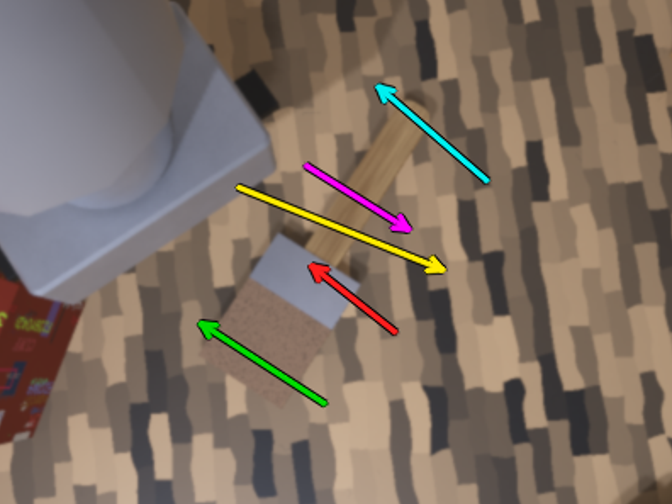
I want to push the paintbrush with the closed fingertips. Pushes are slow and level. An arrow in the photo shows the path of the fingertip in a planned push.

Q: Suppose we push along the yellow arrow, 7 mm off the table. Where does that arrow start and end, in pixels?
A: From (238, 187) to (442, 269)

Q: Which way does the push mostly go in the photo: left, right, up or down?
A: right

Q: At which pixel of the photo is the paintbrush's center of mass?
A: (314, 268)

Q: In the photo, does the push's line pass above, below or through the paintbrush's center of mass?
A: Above it

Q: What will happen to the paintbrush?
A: It slides, and turns clockwise by about 45° (seen from above).
